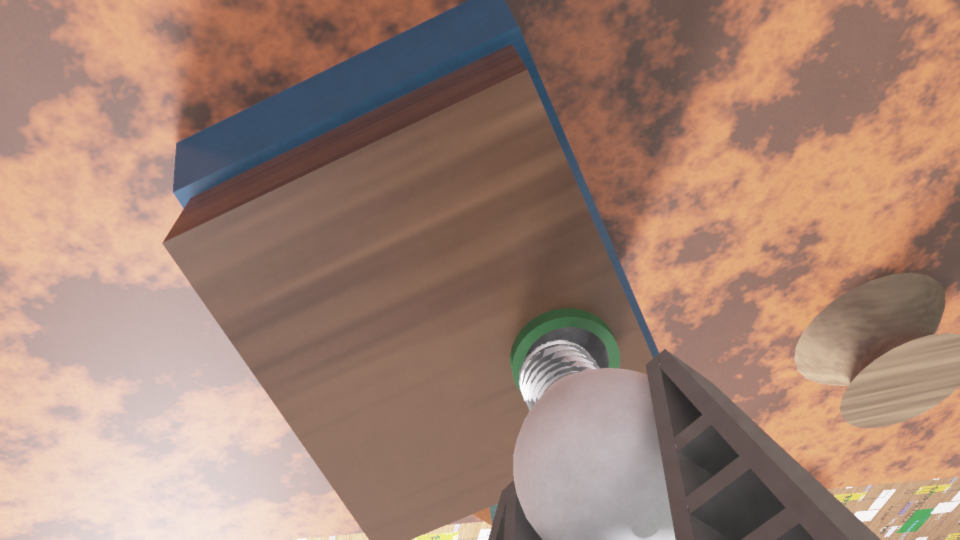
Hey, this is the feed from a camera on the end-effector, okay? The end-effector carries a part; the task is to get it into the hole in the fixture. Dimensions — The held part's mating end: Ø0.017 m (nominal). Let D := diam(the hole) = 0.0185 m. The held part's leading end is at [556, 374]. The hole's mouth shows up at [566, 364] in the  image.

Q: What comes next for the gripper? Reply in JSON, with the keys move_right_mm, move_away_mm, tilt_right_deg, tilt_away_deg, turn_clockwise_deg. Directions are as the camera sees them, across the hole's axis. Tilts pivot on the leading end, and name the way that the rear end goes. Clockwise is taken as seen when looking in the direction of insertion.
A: {"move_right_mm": 2.7, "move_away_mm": -0.7, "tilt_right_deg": -7, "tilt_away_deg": 5, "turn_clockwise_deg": 0}

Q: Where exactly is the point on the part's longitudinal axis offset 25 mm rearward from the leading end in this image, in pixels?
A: [590, 432]

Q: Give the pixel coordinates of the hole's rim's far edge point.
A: [576, 399]

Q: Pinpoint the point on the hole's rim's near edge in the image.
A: [555, 329]

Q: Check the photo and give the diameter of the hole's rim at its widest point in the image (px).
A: 86

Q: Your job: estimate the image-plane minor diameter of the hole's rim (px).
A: 72

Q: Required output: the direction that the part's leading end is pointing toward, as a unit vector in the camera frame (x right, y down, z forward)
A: [-0.18, -0.31, 0.93]

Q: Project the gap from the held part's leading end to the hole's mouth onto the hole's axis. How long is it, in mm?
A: 1 mm

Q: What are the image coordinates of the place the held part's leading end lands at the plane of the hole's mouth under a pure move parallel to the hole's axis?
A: [555, 371]

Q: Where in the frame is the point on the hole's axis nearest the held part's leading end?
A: [567, 368]

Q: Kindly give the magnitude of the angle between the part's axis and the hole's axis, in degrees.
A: 9
